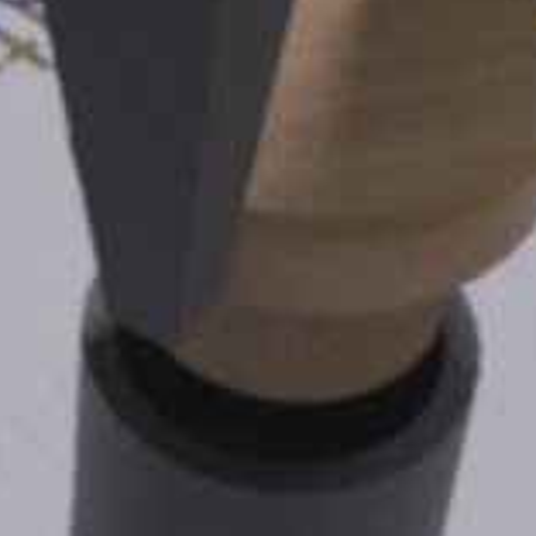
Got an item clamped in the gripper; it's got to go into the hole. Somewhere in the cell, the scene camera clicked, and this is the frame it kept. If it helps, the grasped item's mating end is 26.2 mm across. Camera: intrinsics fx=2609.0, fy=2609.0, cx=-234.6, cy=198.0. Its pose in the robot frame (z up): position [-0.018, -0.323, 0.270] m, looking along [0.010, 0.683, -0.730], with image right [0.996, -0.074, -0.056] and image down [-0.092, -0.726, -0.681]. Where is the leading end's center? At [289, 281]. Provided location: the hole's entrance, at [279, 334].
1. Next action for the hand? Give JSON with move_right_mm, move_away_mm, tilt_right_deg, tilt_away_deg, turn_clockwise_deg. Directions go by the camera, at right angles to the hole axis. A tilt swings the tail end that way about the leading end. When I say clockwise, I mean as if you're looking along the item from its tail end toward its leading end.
{"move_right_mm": -0.2, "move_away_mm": 0.1, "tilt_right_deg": 0, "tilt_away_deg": 0, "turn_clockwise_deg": 0}
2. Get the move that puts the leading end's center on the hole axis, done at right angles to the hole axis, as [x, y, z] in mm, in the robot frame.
[-0.2, 0.2, 0.0]
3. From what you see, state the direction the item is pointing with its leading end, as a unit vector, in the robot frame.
[0.00, 0.00, -1.00]
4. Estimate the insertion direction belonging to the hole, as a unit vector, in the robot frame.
[0.00, 0.00, -1.00]
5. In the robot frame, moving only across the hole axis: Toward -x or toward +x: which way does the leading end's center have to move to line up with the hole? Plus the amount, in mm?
0 mm
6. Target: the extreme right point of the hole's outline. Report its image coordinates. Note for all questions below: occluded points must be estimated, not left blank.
[445, 357]
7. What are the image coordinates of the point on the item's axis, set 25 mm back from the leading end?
[319, 58]
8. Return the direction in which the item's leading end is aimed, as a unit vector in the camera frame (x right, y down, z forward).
[0.06, 0.68, 0.73]
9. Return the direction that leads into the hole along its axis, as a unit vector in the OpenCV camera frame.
[0.06, 0.68, 0.73]
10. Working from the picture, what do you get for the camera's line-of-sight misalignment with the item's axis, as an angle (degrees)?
41°
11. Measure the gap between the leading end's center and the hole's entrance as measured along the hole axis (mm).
7 mm
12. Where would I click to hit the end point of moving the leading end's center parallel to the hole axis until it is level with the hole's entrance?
[281, 335]
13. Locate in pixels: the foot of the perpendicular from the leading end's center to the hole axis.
[286, 279]
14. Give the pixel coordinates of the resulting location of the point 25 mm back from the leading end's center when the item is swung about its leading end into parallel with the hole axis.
[319, 57]
